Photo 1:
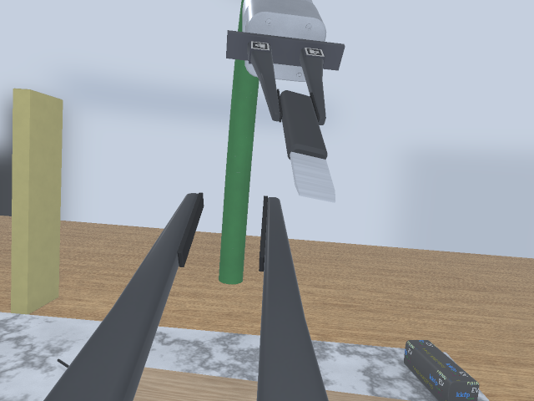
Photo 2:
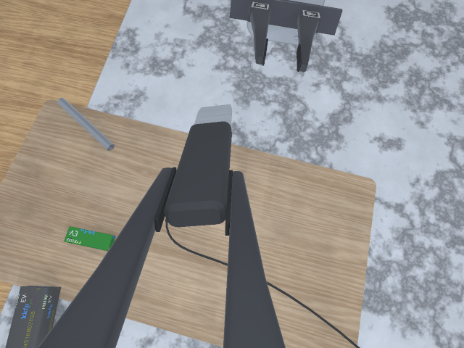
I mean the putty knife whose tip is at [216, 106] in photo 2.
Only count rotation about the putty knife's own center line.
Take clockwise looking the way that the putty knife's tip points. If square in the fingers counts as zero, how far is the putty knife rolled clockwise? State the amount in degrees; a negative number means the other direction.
-10

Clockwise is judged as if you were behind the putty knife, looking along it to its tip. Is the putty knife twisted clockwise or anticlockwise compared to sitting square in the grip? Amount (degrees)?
10° anticlockwise
